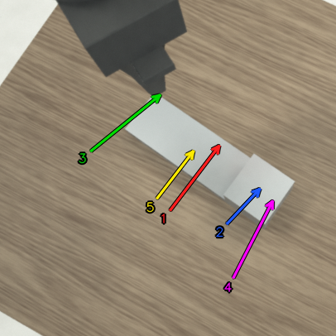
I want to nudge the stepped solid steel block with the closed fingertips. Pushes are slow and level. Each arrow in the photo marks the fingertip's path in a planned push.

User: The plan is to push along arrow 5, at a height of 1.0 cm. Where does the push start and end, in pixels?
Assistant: From [157, 198] to [193, 151]

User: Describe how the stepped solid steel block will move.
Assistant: It slides, and turns clockwise by about 20° (seen from above).
